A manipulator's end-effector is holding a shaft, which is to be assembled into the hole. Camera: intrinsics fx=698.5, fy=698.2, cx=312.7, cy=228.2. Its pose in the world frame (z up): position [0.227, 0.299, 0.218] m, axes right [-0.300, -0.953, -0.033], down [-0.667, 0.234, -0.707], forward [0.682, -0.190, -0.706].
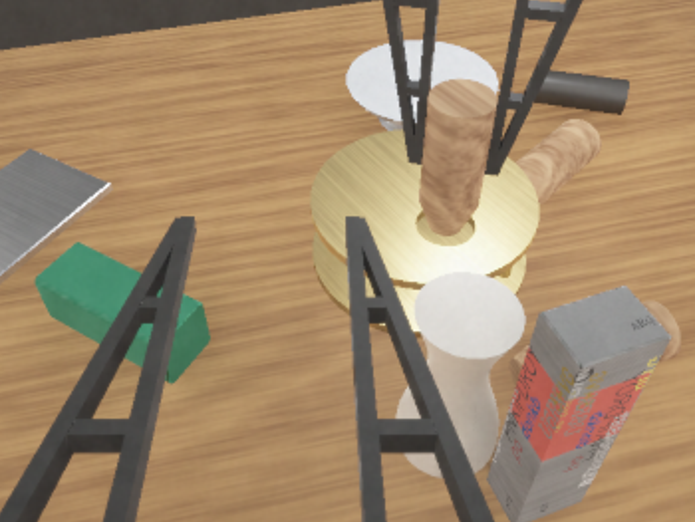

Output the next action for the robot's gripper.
It's lined up and straight, so slide it straight in.
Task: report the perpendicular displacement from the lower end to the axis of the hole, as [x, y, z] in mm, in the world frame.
[-0.2, 0.0, 0.0]
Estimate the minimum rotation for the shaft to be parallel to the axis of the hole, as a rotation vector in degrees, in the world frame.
[0, 0, 0]
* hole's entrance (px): (445, 225)
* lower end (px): (445, 224)
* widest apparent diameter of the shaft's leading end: 33 px
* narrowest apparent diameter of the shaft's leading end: 23 px
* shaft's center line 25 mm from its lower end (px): (452, 173)
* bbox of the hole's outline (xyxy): [415, 204, 475, 246]
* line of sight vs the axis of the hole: 46°
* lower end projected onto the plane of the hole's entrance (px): (445, 224)
